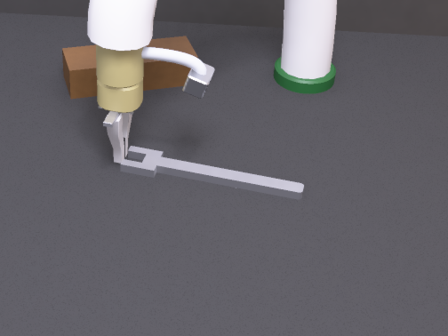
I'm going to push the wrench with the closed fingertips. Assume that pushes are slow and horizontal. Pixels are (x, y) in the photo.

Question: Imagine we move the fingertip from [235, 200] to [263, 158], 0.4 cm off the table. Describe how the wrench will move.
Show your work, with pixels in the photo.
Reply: In the photo, it goes mostly up.
The center of mass is at [204, 173].
The push's line passes right of the center of mass.
Pushing up, right of the center of mass, turns it counterclockwise.
Answer: It slides, and turns counterclockwise by about 35° (seen from above).
